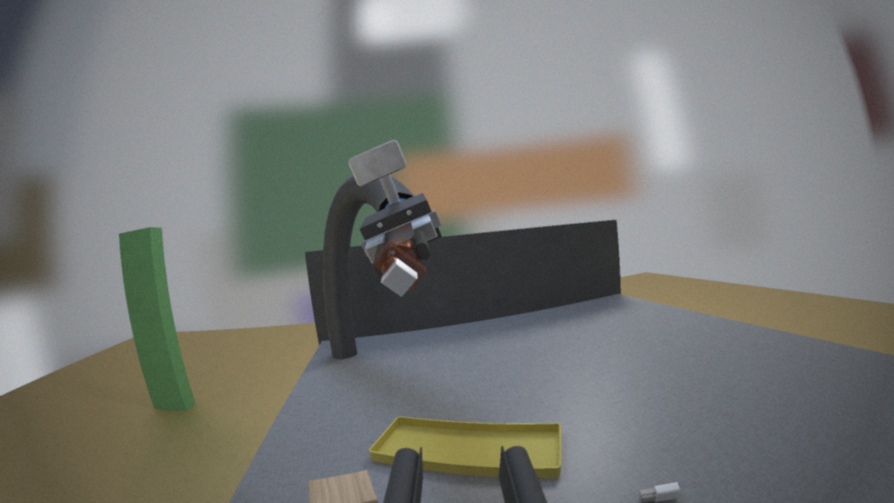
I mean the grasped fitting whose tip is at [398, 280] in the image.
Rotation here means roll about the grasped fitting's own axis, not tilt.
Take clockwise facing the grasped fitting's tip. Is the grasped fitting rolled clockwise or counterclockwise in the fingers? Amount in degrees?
29 deg counterclockwise
